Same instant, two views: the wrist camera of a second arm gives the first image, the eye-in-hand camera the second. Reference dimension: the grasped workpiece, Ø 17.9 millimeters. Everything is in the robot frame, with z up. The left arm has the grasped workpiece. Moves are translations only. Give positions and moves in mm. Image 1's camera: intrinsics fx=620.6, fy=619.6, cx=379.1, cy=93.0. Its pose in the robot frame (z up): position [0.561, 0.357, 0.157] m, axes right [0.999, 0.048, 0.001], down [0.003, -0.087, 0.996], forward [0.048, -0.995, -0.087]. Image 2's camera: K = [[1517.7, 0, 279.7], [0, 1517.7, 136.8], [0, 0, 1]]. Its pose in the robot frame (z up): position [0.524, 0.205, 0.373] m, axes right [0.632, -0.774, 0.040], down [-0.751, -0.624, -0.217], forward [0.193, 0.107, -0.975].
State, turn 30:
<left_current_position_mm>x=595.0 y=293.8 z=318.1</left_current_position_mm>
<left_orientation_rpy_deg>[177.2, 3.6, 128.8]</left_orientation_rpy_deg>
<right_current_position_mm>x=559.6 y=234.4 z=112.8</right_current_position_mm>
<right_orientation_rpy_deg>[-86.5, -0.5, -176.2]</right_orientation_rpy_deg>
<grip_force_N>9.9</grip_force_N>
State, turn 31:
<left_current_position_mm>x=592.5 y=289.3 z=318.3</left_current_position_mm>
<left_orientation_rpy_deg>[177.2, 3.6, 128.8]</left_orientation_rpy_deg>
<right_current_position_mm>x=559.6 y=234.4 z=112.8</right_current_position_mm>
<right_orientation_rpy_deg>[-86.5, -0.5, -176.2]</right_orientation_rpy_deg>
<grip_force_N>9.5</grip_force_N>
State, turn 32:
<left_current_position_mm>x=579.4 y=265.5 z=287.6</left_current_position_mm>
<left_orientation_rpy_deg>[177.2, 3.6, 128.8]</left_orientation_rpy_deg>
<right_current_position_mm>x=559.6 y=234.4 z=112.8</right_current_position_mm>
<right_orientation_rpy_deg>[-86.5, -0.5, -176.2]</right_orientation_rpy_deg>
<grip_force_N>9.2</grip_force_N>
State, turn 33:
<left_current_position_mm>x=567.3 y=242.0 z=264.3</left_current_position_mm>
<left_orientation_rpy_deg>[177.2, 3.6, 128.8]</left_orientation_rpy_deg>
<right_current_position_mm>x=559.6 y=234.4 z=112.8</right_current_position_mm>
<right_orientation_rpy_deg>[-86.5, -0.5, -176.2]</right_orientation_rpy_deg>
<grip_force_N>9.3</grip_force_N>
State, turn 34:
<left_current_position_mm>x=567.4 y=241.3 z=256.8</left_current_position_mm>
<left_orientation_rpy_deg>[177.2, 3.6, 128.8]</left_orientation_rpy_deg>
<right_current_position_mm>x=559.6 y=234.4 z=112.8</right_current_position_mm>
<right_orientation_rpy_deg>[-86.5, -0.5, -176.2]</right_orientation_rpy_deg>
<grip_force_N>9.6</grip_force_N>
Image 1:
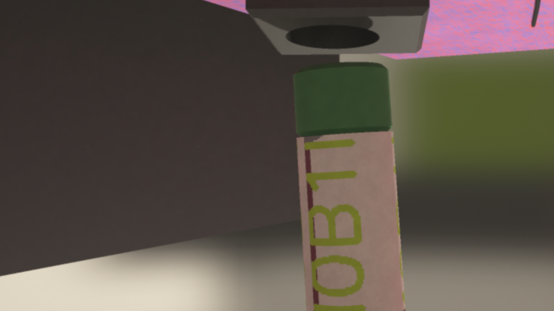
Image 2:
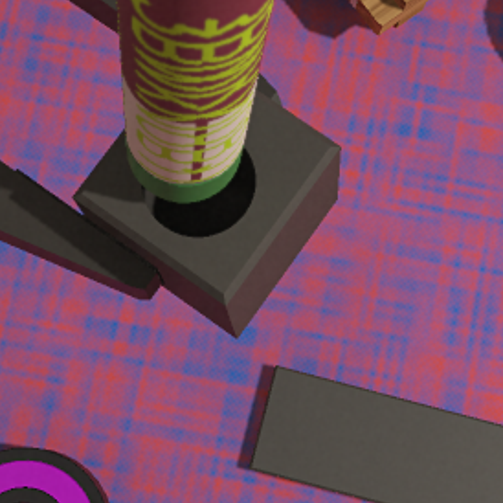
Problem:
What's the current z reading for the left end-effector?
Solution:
256.8 mm
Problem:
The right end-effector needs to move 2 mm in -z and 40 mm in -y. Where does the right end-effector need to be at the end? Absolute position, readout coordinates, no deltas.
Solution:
x=559.6 y=194.4 z=110.8
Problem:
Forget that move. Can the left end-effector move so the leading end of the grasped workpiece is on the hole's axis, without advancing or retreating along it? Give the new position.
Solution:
x=565.8 y=237.6 z=257.1
